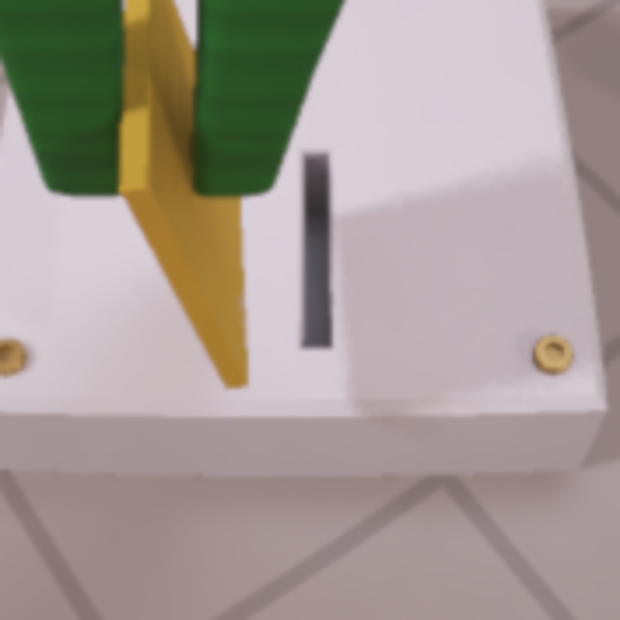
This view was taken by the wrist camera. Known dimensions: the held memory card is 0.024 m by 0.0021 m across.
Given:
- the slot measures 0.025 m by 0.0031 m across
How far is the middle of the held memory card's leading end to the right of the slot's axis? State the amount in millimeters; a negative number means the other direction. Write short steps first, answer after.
Bottom at (234, 274), slot at (316, 243)
Gap along the axis ≈ 12.0 mm
Pushed straight in, it lands at (241, 334)
Its miss has a component of 81.2 px left
Scale that way ≈ 9.55 px/mm
Offset = 81.2 / 9.55 = 8.5 mm
So: -8.5
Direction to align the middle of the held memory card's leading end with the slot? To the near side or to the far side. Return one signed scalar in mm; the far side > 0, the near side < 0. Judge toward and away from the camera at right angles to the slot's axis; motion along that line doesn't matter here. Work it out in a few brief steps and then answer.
Bottom at (234, 274), slot at (316, 243)
Gap along the axis ≈ 12.0 mm
Pushed straight in, it lands at (241, 334)
Its miss has a component of 85.9 px to the near side
Scale that way ≈ 8.22 px/mm
Offset = 85.9 / 8.22 = 10.5 mm
So: 10.5
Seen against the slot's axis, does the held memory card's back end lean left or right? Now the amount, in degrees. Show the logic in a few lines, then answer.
Bottom at (234, 274)
30 mm back along its center line: (144, 71)
If it were straight, that would be at (206, 64)
The difference has a component of 63.2 px left
At about 13.44 px/mm, that's 63.2 / 13.44 = 4.7 mm
Its back end leans asin(4.7 / 30) = 9° that way, so its bottom points right
So: 9° left
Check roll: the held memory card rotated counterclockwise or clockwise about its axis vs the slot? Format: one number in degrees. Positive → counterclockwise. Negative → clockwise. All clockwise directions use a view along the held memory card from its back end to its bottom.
4
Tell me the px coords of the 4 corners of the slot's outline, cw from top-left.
(302, 150), (329, 149), (332, 346), (301, 346)
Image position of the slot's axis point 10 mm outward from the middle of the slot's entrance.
(315, 189)
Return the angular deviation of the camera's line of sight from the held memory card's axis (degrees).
33
